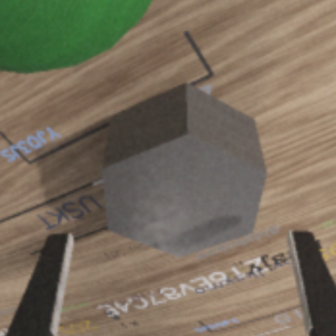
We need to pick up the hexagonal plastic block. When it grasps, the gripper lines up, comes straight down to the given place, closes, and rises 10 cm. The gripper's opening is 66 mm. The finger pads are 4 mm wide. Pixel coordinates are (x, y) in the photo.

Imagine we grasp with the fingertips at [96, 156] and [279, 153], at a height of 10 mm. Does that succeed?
Yes
